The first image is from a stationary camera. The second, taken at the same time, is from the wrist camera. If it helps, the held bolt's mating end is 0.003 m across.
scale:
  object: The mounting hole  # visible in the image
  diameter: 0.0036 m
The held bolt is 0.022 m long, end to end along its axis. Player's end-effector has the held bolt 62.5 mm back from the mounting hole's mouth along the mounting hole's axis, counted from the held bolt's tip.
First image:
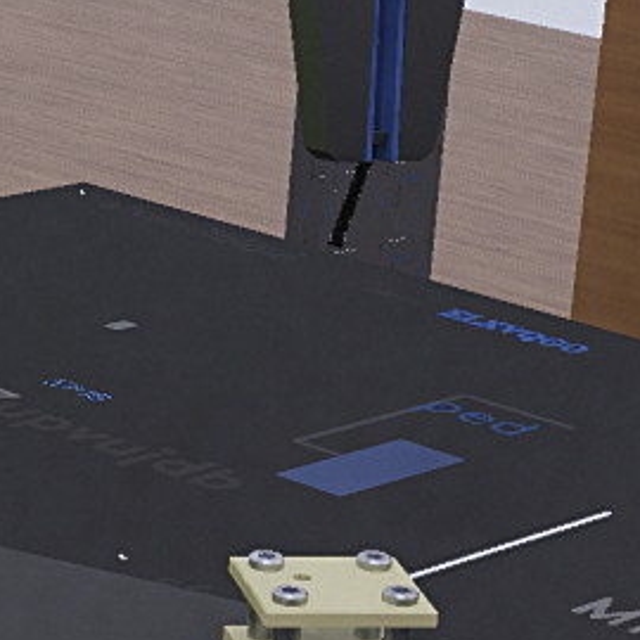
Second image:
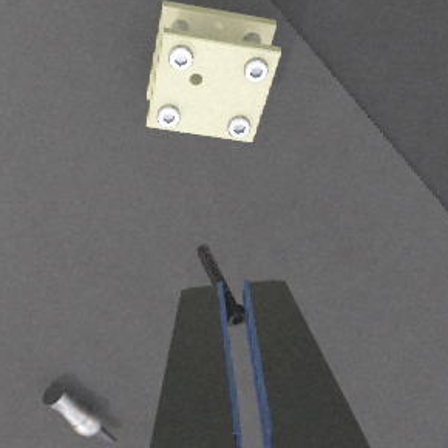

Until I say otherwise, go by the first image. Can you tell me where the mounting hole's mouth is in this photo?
(302, 577)
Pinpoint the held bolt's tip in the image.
(334, 246)
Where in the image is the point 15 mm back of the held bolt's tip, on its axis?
(363, 166)
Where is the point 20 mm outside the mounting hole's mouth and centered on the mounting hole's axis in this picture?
(311, 472)
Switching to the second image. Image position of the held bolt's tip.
(202, 249)
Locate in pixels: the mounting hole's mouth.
(195, 79)
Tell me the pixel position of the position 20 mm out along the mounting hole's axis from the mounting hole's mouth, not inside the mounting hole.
(198, 124)
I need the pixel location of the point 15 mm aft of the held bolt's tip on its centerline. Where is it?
(225, 296)
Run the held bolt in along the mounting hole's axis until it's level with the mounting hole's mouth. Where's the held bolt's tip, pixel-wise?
(193, 85)
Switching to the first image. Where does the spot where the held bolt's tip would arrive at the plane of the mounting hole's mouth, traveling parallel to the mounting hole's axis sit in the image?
(304, 581)
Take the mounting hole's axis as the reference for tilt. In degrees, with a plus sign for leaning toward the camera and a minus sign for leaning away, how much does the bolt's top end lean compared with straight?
-9°
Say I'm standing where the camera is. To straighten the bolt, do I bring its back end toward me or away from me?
Toward
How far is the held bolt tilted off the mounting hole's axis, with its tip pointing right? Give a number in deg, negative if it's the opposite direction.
-15
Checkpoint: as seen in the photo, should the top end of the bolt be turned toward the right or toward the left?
left
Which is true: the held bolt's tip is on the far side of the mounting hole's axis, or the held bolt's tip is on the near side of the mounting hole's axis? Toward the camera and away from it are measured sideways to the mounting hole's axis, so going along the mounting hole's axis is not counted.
Near side
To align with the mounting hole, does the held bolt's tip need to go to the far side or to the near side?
Far side
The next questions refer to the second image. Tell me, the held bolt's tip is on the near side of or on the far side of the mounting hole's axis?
Far side
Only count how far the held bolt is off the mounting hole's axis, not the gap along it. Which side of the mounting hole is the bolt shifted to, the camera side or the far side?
The far side, 1.9 mm.
